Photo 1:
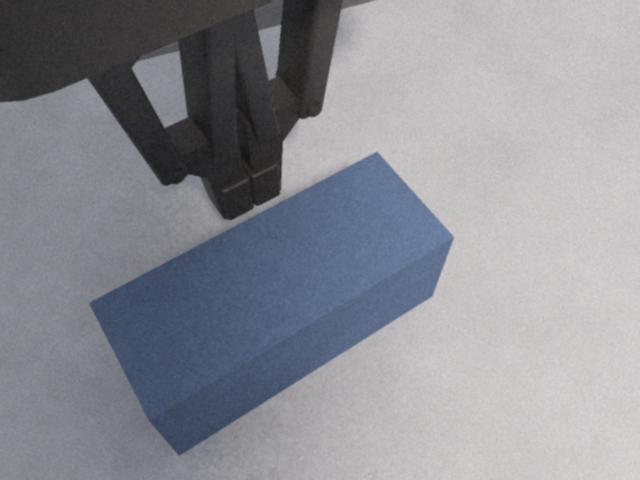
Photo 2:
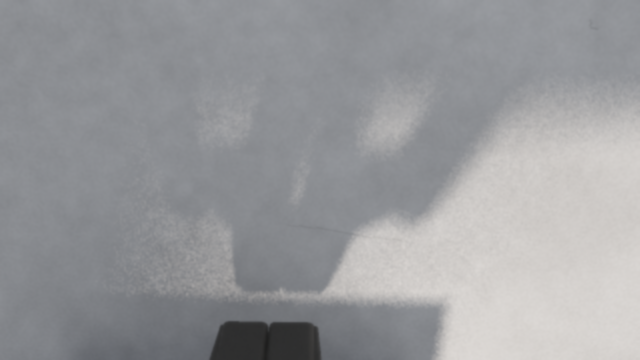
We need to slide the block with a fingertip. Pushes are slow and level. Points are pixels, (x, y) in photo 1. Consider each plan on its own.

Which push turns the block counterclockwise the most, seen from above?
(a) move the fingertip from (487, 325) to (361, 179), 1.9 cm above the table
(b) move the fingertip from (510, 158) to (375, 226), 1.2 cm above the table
(a)
